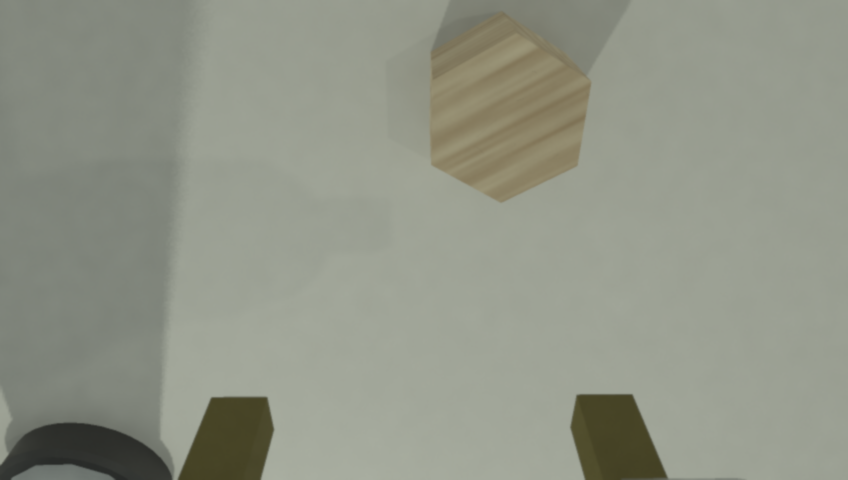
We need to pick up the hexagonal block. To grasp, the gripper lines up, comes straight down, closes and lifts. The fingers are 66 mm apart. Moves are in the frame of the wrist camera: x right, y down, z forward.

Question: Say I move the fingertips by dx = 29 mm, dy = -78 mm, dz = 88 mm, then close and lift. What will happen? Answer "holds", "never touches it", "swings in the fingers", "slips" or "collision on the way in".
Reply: holds

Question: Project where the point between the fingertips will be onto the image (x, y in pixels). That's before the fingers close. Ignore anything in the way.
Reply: (498, 130)

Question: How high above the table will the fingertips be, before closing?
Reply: 9 mm
